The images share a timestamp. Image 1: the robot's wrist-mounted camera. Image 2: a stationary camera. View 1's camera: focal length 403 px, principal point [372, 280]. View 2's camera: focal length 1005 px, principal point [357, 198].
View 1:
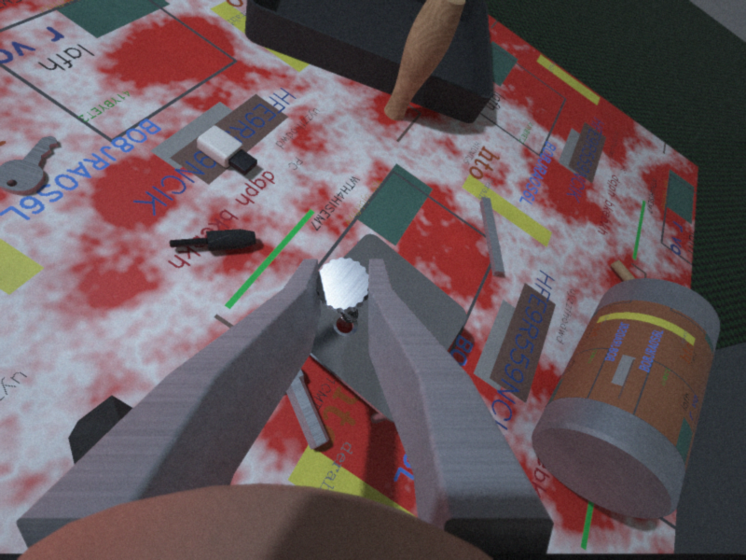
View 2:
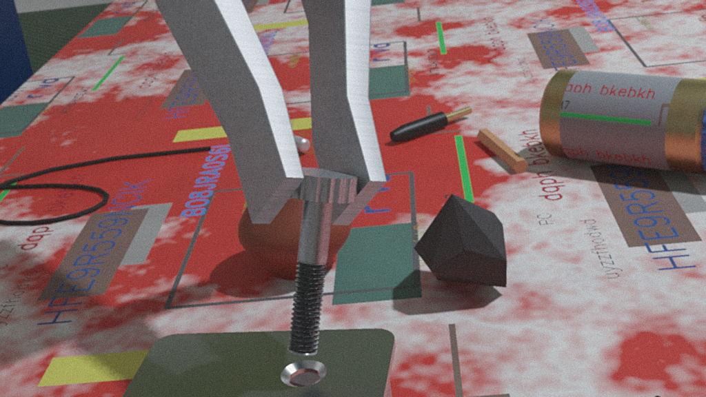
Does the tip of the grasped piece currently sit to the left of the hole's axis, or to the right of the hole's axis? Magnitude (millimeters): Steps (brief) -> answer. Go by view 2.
Tip at [302, 351], hole at [303, 373]
Gap along the axis ≈ 7.7 mm
Pushed straight in, it lands at [306, 376]
Its miss has a component of 2.2 px to the right
Scale that way ≈ 3.75 px/mm
Offset = 2.2 / 3.75 = 0.6 mm
So: 0.6 mm right

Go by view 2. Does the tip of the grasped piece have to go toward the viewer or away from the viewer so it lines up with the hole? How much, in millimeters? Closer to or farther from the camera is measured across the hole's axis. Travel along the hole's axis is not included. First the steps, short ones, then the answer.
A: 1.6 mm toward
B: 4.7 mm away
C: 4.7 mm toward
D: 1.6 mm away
View 2: tip at [302, 351], hole at [303, 373]
View 1: tip at [350, 315], hole at [345, 323]
Let g be the gap along the axis, d the offset away from view 2's camera, and s the offset to the right in view 2
s ≈ 0.6 mm
In view 2 it looks 5.6 mm out along the axis: 0.84 g + 0.55 d = 5.6
In view 1 it looks 4.5 mm out along the axis: 0.42 g - 0.87 d - 0.24 s = 4.5
Solving: g = 7.7 mm, d = -1.6 mm
So: D

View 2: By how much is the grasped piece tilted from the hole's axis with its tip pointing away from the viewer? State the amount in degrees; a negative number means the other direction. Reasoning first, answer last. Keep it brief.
If it were straight, the grasped piece would be seen about 58° from end-on
It's seen about 73° from end-on
Its tail end leans 73 - 58 = 15° away from the viewer, so its tip points toward the viewer
So: -15

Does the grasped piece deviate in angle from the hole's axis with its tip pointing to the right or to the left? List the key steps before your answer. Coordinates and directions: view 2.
Tip at [302, 351]
30 mm back along its center line: [314, 240]
If it were straight, that would be at [285, 250]
The difference has a component of 30.4 px to the right
At about 3.92 px/mm, that's 30.4 / 3.92 = 7.8 mm
Its tail end leans asin(7.8 / 30) = 15° that way, so its tip points to the left
So: Left

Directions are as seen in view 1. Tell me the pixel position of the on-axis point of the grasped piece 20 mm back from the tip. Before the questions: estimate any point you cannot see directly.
[347, 303]

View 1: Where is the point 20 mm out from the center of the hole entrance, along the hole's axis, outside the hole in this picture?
[357, 308]

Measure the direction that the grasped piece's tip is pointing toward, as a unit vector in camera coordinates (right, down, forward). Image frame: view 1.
[0.00, 0.32, 0.95]

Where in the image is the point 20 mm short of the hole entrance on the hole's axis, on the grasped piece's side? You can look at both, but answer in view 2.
[293, 308]

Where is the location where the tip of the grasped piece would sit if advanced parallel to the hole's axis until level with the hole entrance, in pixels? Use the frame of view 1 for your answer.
[345, 320]
